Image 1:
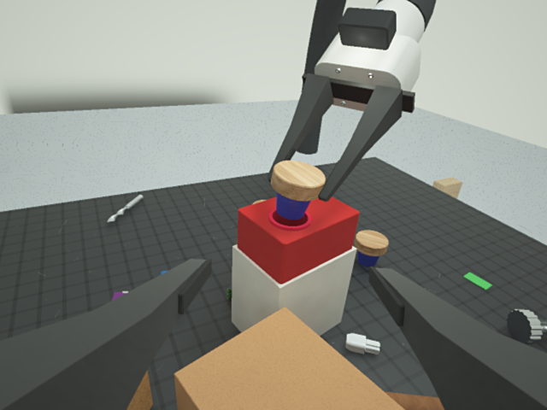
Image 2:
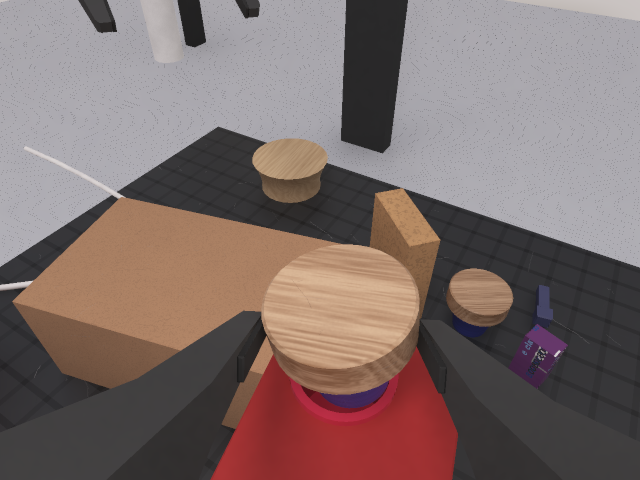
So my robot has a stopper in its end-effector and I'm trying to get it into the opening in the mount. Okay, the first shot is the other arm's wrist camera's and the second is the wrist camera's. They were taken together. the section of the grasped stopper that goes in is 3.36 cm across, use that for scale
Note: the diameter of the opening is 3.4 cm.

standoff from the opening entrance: 3.5 mm
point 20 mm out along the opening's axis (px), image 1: (292, 197)
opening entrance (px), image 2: (343, 369)
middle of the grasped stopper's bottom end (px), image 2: (351, 372)
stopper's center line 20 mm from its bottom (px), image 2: (345, 339)
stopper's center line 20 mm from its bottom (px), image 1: (294, 193)
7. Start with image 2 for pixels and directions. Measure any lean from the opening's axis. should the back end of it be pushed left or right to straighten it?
right
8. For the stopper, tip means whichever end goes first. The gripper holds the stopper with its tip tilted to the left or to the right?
The tip is tilted to the right.
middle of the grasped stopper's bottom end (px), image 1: (289, 211)
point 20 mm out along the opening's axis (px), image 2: (345, 336)
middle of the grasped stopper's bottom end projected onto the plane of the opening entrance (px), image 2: (351, 377)
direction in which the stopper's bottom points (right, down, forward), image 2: [0.14, 0.73, 0.67]
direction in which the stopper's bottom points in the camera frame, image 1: [-0.19, 0.82, 0.54]
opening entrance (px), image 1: (290, 216)
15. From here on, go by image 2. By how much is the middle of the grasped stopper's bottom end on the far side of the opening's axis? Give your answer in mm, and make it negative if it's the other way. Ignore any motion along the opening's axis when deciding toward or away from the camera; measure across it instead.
-3.2
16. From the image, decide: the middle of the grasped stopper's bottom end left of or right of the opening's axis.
right
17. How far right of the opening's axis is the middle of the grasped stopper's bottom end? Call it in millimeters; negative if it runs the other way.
3.0
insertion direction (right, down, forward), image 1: [-0.07, 0.87, 0.48]
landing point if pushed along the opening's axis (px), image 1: (289, 214)
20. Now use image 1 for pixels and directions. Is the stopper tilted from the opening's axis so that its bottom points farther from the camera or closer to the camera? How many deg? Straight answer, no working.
4° farther
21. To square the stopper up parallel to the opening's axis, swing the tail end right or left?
left
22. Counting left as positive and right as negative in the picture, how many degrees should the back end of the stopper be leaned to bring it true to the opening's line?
7°
